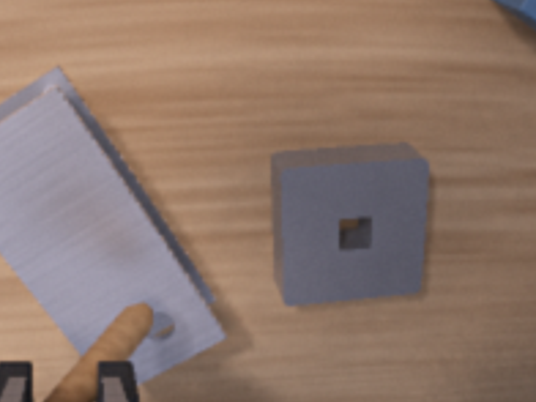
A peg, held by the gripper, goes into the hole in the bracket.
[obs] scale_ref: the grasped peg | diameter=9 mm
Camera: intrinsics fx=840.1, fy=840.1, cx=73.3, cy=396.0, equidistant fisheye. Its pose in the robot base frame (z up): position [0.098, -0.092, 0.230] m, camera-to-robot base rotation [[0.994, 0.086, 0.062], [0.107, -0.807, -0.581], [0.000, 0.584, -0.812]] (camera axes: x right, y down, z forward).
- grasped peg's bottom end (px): [144, 310]
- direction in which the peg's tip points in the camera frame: [0.45, -0.55, 0.70]
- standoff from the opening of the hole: 15.6 mm

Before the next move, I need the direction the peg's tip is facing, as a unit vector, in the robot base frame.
[0.45, 0.08, -0.89]
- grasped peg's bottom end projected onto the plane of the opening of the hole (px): [140, 282]

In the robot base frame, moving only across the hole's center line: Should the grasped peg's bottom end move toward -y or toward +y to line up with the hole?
-y

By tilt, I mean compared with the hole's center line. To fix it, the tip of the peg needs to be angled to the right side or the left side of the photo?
It needs to be angled to the left side.
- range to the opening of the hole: 24.0 cm

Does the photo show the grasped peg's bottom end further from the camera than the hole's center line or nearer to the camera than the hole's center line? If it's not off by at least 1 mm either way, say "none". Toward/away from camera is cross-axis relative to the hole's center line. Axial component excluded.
nearer

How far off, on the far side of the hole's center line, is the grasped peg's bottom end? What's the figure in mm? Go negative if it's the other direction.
-14.9
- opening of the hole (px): [158, 326]
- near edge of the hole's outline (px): [156, 312]
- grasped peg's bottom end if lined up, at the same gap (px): [163, 356]
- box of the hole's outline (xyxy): [142, 312, 175, 340]

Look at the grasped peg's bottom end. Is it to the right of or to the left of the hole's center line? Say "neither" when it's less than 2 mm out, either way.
left
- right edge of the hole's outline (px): [175, 324]

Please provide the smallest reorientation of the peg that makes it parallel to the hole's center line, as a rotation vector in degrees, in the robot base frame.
[-5, 26, 0]
